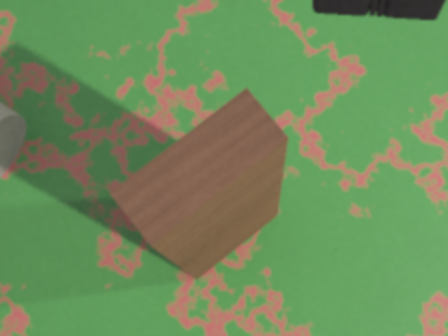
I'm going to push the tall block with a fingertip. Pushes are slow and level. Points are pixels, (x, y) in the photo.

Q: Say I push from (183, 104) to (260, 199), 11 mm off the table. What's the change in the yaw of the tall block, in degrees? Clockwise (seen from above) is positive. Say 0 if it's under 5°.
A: 36
